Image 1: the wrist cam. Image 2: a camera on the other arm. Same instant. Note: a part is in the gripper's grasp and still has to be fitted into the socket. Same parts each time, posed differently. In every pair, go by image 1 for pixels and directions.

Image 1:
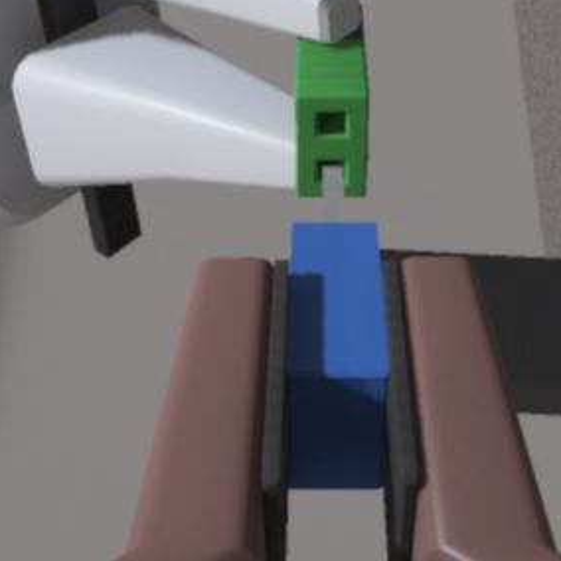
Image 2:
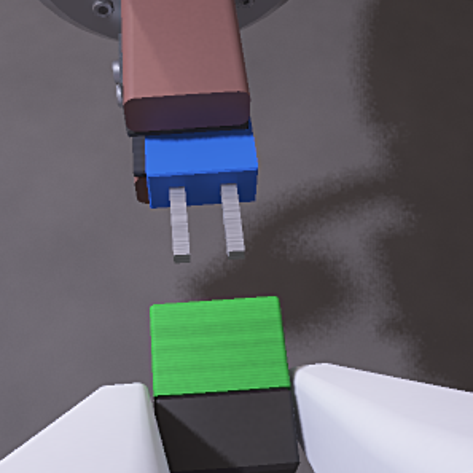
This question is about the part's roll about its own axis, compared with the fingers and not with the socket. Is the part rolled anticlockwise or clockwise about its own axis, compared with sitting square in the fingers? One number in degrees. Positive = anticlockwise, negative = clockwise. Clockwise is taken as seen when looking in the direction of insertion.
0.0
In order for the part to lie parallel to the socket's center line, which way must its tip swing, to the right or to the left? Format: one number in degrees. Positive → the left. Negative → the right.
0.0
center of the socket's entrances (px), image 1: (331, 149)
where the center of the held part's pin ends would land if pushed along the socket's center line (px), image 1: (331, 149)
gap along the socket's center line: 9.5 mm

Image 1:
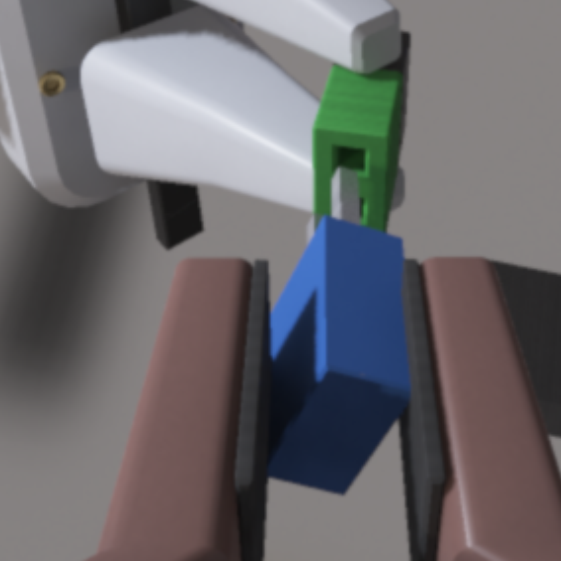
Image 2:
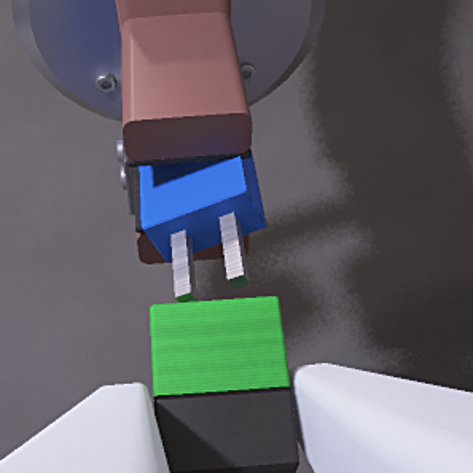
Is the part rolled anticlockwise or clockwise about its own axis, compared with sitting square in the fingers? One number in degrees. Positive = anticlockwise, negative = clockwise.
-22.1
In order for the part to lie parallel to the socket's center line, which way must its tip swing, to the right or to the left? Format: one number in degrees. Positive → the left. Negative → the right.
-11.0
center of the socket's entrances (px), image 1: (349, 185)
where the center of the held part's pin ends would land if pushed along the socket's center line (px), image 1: (336, 183)
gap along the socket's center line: 2.9 mm

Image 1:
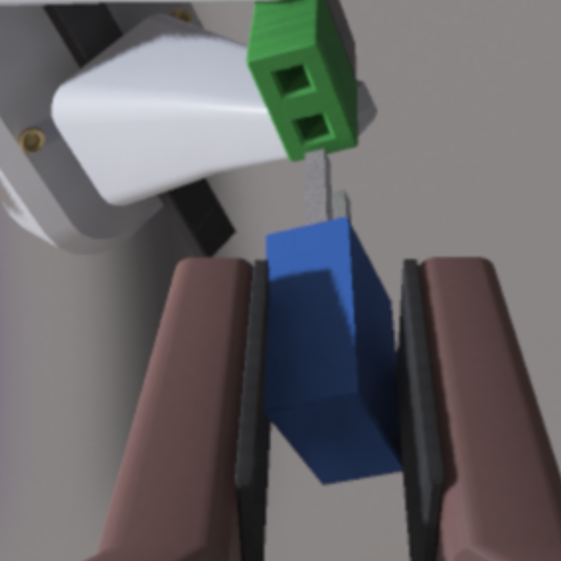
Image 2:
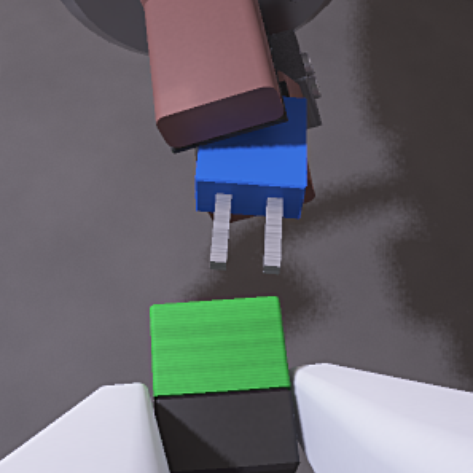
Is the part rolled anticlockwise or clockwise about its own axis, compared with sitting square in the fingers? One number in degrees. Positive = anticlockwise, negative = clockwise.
+18.5
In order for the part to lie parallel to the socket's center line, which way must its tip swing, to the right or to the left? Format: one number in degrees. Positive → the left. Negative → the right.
-2.7
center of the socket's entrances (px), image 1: (303, 105)
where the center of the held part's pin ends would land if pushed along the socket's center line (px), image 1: (328, 133)
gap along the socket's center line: 8.2 mm
